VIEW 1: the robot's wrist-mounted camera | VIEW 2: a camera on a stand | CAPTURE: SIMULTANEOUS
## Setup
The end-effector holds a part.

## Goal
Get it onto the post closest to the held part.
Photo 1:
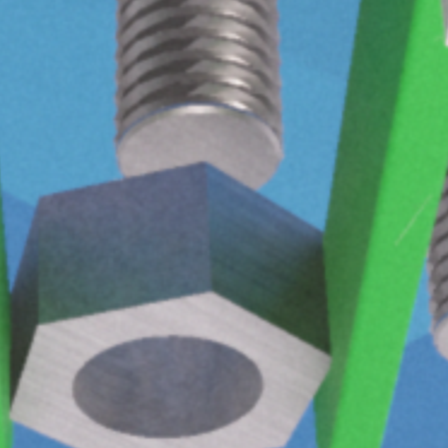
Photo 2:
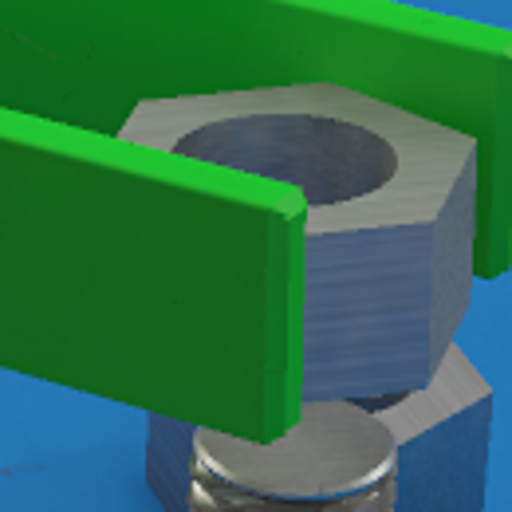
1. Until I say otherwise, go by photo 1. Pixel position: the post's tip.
[198, 161]
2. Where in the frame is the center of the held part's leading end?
[163, 261]
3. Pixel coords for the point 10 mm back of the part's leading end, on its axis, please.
[166, 354]
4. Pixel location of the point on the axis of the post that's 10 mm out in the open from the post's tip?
[199, 252]
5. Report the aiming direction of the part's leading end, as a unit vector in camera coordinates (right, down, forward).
[-0.01, -0.89, 0.46]
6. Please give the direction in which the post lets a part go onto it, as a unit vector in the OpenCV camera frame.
[0.01, -0.91, 0.41]
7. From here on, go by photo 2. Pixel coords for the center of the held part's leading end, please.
[279, 326]
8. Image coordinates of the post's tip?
[295, 438]
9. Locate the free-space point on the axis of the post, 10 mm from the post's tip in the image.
[303, 323]
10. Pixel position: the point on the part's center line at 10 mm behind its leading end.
[282, 204]
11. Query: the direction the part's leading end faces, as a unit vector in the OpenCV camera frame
[0.02, 0.89, 0.46]
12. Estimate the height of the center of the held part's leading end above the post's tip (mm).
11
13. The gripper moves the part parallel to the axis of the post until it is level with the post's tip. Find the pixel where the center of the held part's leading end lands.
[271, 455]
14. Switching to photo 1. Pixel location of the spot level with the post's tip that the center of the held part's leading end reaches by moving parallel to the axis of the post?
[163, 160]
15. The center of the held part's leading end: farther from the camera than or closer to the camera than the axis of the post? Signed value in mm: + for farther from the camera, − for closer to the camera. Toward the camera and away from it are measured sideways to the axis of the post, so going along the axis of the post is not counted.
0
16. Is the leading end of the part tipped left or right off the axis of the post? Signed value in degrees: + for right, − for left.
-1.3
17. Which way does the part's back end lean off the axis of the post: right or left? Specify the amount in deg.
1.3 degrees right
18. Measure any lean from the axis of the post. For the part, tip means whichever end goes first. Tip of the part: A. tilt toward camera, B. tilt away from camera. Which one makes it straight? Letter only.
A
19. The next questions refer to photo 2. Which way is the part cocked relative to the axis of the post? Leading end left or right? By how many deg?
2.2 degrees right
